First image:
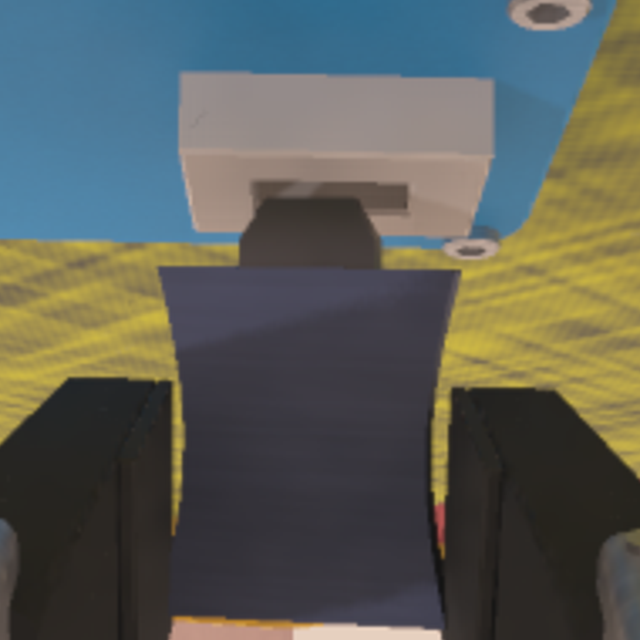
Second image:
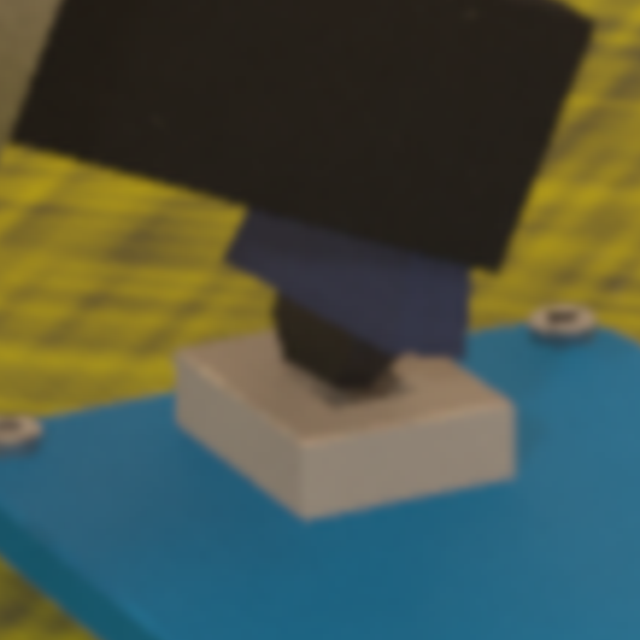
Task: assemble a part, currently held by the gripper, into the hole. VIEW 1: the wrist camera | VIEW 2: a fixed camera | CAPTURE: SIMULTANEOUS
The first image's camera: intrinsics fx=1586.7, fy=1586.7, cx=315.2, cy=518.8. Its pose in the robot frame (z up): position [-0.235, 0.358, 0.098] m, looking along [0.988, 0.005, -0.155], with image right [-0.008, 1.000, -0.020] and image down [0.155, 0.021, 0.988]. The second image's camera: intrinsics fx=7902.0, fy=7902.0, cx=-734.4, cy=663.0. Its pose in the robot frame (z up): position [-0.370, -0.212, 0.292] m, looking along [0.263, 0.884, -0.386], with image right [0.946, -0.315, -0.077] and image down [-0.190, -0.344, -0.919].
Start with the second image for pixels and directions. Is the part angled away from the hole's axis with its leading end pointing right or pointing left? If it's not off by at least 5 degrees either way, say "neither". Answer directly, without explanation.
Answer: left
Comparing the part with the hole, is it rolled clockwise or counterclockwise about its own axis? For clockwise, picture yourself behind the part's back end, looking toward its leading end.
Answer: counterclockwise
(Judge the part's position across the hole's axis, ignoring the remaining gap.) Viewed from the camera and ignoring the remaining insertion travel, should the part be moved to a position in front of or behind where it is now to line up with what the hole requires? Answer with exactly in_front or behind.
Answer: behind
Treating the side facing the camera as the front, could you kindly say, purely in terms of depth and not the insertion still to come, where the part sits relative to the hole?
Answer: In front of it
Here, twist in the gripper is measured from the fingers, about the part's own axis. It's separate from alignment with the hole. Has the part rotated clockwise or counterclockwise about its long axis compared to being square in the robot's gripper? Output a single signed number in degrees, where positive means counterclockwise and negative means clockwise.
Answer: 9
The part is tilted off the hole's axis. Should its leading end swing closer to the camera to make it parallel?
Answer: no
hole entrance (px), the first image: (333, 198)
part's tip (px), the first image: (312, 197)
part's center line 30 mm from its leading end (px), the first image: (307, 546)
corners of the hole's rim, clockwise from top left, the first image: (256, 182), (412, 185), (406, 214), (258, 211)
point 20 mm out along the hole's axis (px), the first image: (329, 425)
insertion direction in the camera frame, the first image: [0.02, -0.99, 0.16]
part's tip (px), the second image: (324, 376)
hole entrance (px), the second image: (341, 373)
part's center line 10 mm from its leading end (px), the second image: (354, 263)
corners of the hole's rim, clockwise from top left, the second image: (270, 357), (345, 342), (413, 390), (336, 405)
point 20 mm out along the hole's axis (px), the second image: (335, 150)
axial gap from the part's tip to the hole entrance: 0.001 m
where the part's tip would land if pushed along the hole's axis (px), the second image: (324, 385)
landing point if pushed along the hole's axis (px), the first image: (312, 188)
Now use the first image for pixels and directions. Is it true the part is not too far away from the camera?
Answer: Yes
